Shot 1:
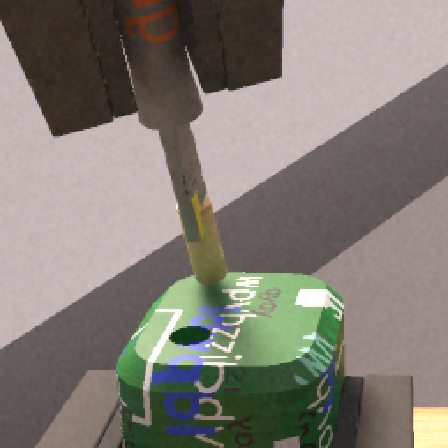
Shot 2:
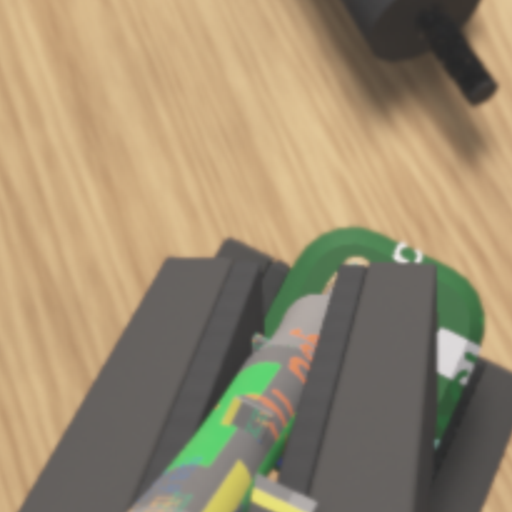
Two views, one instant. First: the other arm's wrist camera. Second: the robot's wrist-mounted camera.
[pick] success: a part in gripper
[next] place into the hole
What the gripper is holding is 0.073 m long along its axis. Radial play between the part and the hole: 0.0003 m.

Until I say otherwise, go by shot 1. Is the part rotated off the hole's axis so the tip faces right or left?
Right
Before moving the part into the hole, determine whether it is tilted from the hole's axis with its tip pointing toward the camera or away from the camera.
Away
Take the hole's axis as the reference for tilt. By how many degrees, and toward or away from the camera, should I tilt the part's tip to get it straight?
16 degrees, toward the camera.
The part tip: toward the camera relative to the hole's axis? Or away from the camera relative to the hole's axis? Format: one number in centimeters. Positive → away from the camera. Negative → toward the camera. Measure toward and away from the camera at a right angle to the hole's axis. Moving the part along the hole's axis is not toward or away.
1.25
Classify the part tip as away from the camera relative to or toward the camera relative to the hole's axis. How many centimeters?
Away, 1.25 cm
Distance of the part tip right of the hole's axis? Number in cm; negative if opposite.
0.26
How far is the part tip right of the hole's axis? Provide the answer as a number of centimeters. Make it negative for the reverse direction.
0.26
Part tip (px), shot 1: (211, 274)
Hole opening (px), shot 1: (190, 335)
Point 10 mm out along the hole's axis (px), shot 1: (185, 247)
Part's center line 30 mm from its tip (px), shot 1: (155, 50)
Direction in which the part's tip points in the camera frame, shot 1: [0.04, 0.83, 0.56]
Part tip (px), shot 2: (357, 274)
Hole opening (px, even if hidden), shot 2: (305, 393)
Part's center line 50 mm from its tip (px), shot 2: (247, 434)
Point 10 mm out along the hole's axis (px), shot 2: (307, 399)
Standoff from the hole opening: 0.11 cm
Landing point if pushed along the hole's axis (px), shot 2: (356, 274)
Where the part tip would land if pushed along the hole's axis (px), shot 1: (211, 283)
